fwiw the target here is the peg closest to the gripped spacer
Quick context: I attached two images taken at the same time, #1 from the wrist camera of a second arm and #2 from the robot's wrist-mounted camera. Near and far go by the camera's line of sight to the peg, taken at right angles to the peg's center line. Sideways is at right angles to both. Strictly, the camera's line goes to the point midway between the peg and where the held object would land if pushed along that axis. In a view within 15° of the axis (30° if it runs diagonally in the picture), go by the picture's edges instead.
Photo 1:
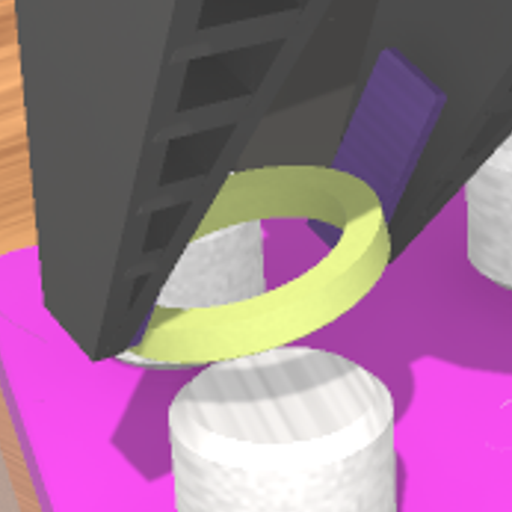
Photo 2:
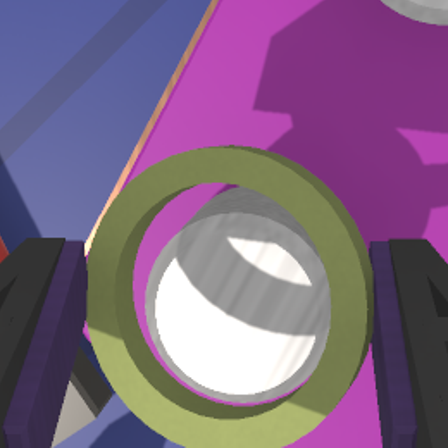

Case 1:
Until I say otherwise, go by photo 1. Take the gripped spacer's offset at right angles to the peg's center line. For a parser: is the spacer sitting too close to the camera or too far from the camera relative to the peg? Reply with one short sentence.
It is too far from the camera.

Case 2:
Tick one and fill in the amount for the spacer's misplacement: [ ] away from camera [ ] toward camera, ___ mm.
Away from camera, 6 mm

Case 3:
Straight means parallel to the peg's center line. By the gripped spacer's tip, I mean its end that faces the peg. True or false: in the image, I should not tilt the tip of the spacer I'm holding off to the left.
False

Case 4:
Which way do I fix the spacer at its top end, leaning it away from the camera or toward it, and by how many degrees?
Away from the camera, 2°

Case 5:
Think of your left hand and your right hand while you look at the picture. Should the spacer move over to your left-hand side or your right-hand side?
It should move over to the right-hand side.

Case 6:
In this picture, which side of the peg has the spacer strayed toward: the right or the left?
It has strayed toward the left.
